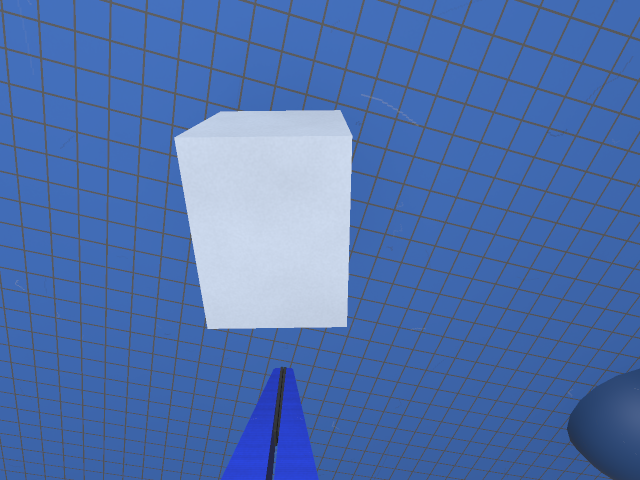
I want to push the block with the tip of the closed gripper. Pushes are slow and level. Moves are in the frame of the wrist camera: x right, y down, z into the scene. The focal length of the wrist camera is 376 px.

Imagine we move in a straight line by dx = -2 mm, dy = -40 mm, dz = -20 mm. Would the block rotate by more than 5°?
No.

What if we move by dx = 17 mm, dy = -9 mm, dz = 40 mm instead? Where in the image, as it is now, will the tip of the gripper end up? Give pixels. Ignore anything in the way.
(328, 324)
